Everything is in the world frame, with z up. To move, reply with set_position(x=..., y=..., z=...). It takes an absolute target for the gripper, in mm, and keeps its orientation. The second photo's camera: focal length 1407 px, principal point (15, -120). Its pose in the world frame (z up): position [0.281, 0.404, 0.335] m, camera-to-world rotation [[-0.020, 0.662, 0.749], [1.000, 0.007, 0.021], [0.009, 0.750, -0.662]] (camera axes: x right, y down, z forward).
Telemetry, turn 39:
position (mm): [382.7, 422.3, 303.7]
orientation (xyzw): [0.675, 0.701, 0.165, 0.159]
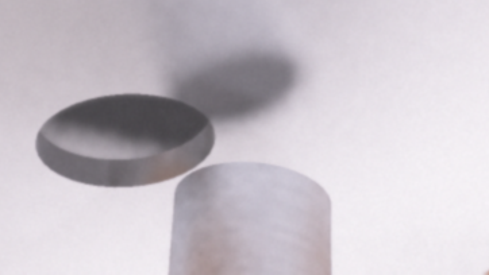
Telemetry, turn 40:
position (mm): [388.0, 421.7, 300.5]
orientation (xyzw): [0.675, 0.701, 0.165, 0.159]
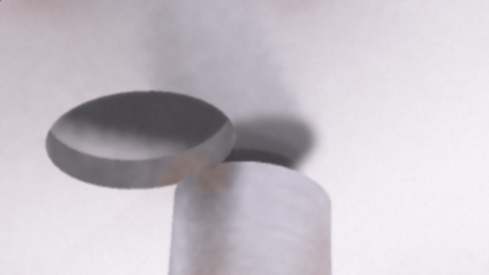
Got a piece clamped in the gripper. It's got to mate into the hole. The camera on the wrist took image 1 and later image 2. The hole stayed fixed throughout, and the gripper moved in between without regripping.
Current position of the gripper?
[388.0, 421.7, 300.5]
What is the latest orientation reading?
[0.675, 0.701, 0.165, 0.159]
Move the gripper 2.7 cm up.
set_position(x=388.0, y=421.7, z=327.5)
